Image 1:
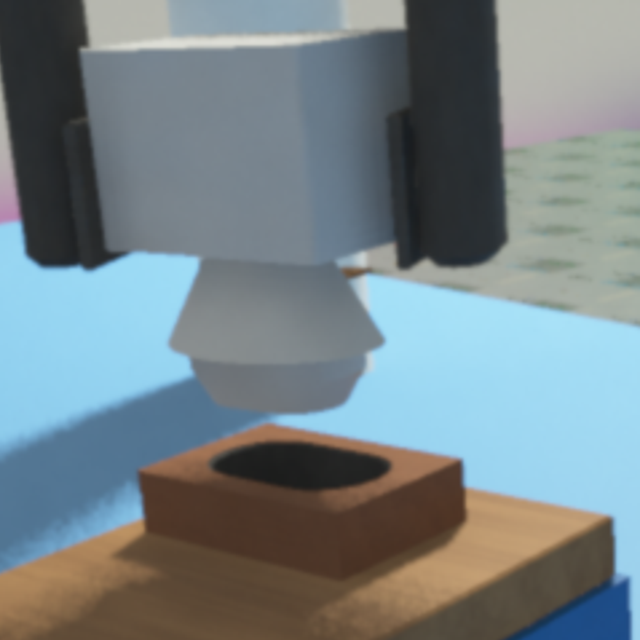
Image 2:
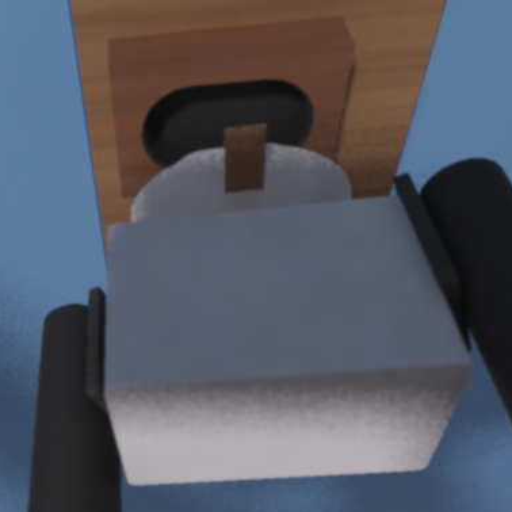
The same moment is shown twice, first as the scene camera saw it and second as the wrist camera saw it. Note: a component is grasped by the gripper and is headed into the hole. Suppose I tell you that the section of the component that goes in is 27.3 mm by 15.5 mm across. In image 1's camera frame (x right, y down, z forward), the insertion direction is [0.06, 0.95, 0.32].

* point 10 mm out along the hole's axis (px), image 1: (292, 396)
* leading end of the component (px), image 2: (233, 176)
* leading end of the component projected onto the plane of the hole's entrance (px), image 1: (287, 468)
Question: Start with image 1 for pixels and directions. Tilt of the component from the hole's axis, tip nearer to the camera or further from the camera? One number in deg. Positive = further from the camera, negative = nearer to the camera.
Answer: -1
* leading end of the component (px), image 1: (280, 400)
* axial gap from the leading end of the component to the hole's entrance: 10.0 mm
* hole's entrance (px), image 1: (298, 464)
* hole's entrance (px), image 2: (226, 129)
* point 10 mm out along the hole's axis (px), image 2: (233, 164)
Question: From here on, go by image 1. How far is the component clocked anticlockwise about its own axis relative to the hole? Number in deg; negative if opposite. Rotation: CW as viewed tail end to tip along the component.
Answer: 3
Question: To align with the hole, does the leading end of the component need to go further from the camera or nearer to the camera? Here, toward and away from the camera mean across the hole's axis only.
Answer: further
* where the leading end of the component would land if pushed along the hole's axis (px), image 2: (226, 140)
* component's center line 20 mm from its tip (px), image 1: (266, 256)
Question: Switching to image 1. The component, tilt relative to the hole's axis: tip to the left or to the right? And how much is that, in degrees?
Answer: 0°
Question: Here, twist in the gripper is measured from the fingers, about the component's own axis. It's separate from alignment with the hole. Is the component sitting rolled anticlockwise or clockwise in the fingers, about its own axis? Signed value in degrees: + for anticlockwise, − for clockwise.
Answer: -20
